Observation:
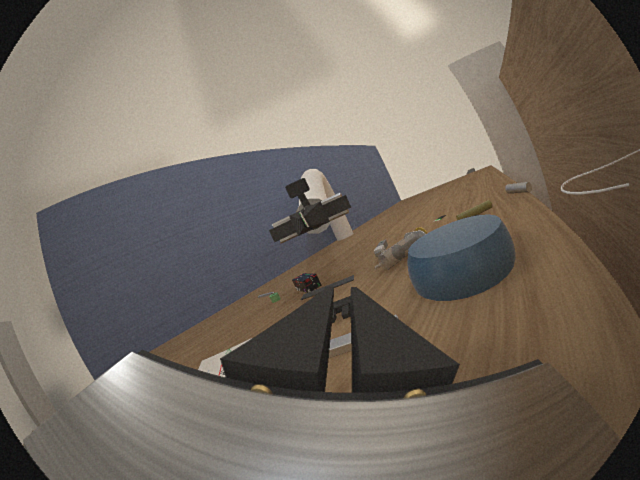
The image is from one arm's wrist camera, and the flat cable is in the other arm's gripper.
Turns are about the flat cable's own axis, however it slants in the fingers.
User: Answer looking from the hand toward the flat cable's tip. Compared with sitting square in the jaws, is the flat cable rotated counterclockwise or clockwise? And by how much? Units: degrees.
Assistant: clockwise, 4.5°
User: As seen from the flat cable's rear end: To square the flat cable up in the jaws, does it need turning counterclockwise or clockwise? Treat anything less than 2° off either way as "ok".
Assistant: counterclockwise
